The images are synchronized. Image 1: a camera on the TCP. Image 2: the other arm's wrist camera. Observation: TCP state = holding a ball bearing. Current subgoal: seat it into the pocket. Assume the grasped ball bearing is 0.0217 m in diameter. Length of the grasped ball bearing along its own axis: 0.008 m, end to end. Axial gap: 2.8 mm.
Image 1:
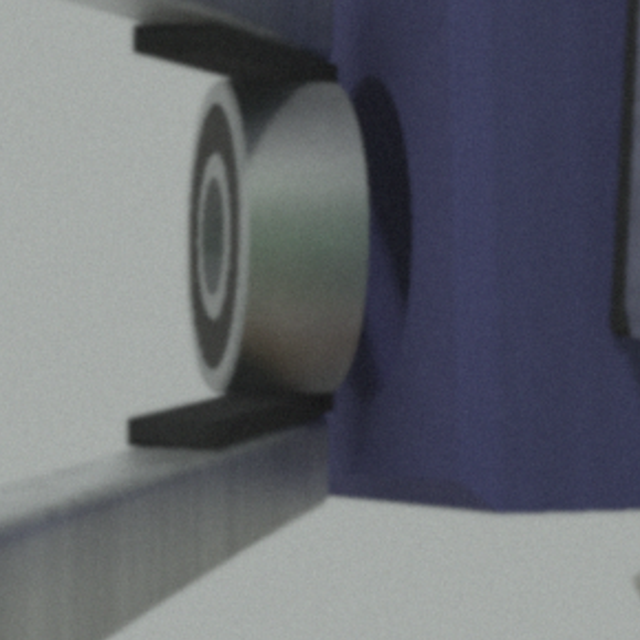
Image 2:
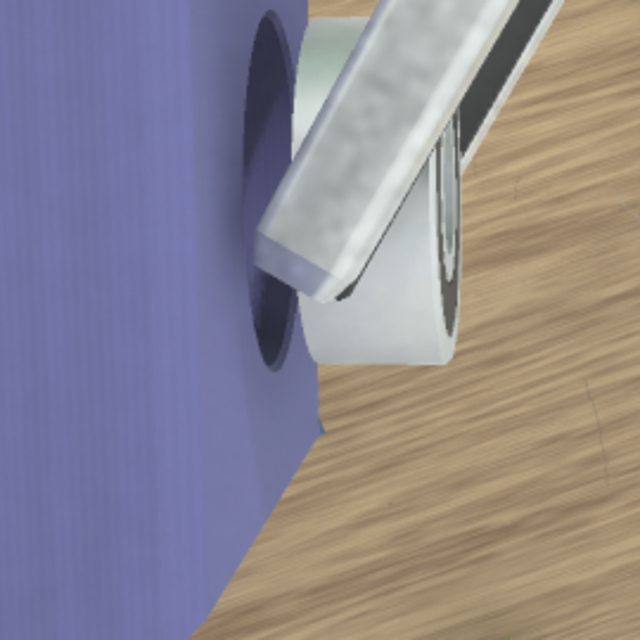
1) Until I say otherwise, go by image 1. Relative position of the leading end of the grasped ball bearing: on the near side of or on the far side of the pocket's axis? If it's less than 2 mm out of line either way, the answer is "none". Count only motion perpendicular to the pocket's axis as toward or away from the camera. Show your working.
Image 1: leading end at (327, 237), pocket at (365, 238)
Image 2: leading end at (318, 190), pocket at (275, 190)
Let g be the gap along the axis, d the offset away from image 1's camera, and s the offset downward in image 1
s ≈ 0.0 mm
In image 1 it looks 2.7 mm out along the axis: 0.96 g + 0.27 d = 2.7
In image 2 it looks 0.0 mm across the axis (down is positive): 1.0 d = 0.0
Solving: g = 2.8 mm, d = 0.0 mm
So: none
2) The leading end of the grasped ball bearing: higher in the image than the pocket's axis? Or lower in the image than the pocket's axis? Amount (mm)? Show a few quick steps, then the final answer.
Leading end at (327, 237), pocket at (365, 238)
Gap along the axis ≈ 2.8 mm
Pushed straight in, it lands at (365, 238)
Its miss has a component of 0.0 px toward the top of the picture
Scale that way ≈ 14.19 px/mm
Offset = 0.0 / 14.19 = 0.0 mm
So: 0.0 mm
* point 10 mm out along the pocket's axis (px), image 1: (225, 236)
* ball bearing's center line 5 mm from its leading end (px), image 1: (257, 236)
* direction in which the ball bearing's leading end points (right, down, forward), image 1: [0.97, 0.01, 0.25]
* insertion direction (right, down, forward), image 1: [0.97, 0.01, 0.25]
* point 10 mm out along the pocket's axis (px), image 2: (434, 189)
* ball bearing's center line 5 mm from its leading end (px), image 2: (398, 189)
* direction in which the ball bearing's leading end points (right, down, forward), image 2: [-0.97, 0.01, 0.25]
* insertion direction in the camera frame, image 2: [-0.97, 0.01, 0.25]
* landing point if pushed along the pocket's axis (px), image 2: (275, 190)
